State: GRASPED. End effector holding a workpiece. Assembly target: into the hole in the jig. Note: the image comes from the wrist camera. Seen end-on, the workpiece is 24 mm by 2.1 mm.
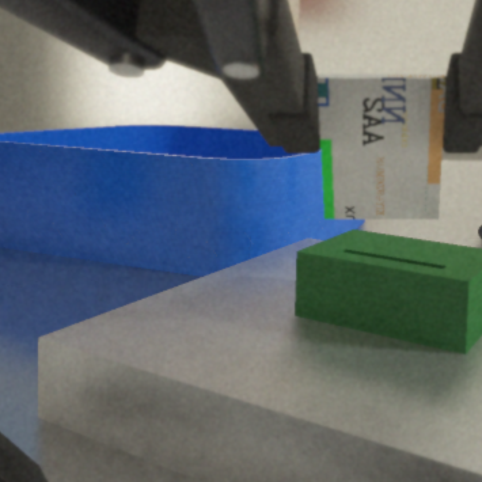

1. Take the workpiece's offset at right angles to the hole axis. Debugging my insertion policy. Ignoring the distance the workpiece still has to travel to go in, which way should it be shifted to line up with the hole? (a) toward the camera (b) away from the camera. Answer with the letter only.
b

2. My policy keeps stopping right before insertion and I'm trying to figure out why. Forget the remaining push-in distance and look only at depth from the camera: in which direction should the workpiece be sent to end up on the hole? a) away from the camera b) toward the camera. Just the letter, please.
a

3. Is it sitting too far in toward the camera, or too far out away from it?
Too far in toward the camera

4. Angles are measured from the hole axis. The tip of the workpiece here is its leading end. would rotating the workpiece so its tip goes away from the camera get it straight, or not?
no

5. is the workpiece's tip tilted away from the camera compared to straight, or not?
yes

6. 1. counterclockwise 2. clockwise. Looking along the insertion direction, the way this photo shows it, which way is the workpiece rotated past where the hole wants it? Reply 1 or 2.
1

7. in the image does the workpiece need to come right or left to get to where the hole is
right

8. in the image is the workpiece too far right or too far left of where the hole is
too far left

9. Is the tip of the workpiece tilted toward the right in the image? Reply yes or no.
yes
